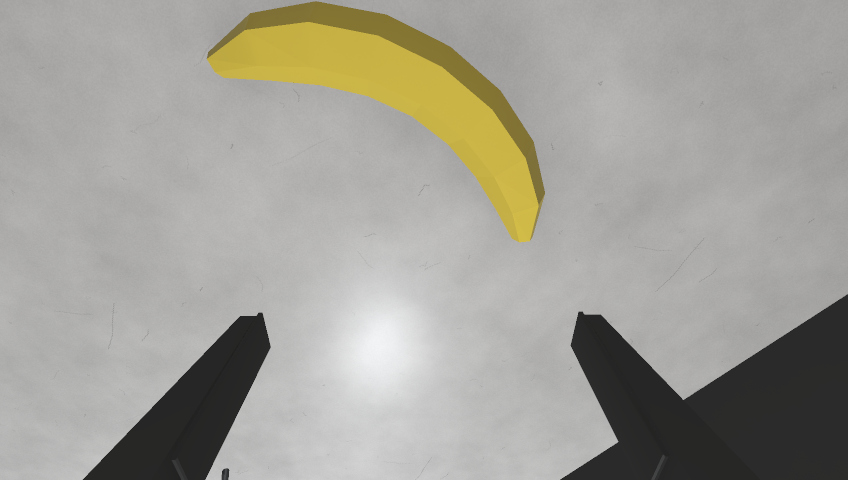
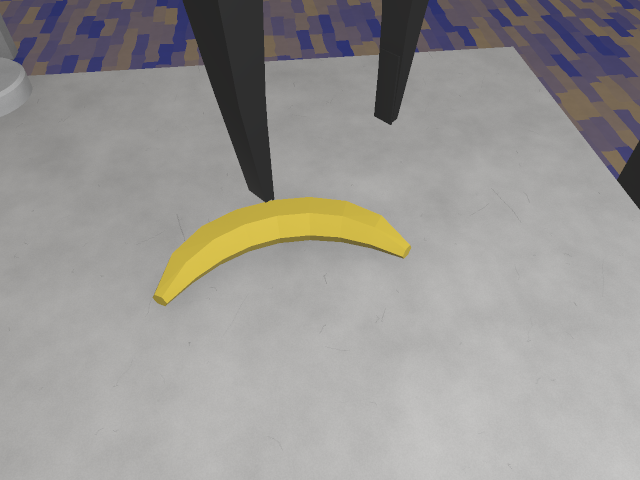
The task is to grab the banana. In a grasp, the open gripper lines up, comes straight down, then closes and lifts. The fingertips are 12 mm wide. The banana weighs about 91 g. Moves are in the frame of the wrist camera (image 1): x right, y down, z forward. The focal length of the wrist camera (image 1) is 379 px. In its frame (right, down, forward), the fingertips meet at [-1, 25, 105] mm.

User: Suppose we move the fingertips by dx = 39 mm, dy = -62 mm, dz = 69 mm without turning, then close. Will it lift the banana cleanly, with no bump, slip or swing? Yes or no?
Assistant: No
